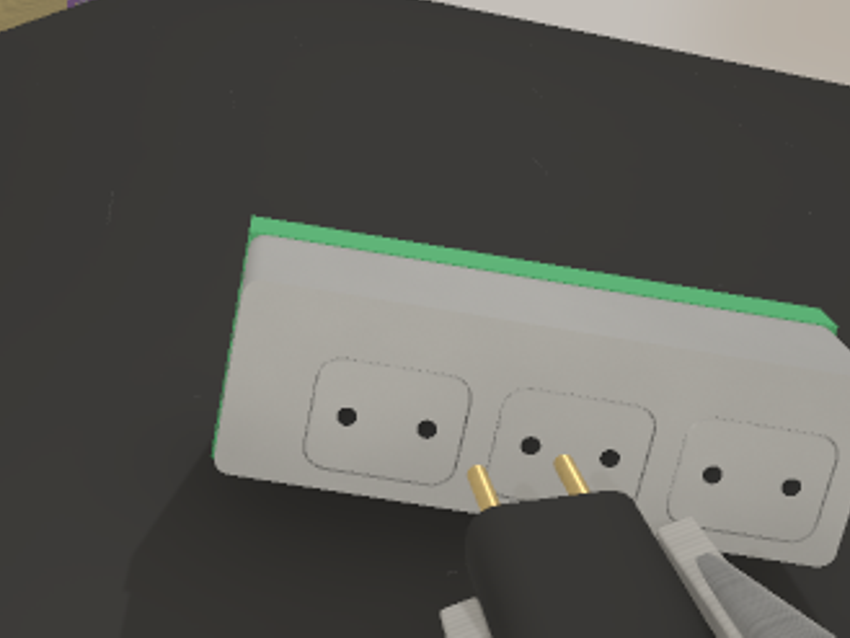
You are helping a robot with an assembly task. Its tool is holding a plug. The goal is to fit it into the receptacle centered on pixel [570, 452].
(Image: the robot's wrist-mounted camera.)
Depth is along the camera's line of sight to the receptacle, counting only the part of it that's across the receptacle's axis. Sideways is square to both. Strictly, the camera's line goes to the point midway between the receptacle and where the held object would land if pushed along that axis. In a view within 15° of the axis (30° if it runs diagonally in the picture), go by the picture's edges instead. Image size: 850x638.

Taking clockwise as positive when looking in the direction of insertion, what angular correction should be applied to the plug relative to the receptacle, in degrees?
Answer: 12.9°
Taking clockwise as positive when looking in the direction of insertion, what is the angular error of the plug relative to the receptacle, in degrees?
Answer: -12.9°
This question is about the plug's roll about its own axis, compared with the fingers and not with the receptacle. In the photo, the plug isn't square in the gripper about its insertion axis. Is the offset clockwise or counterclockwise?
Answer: Clockwise
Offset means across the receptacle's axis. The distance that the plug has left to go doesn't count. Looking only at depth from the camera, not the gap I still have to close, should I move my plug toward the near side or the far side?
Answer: Toward the far side.
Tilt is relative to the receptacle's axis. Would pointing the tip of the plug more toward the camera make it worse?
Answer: Yes
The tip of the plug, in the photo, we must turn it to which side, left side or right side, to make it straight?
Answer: right
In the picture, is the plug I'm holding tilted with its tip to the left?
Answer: Yes
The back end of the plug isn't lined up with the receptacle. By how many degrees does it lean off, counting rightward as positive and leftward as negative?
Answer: +5.3°
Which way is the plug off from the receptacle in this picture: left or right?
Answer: left
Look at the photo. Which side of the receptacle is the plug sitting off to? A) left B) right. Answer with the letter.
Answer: A
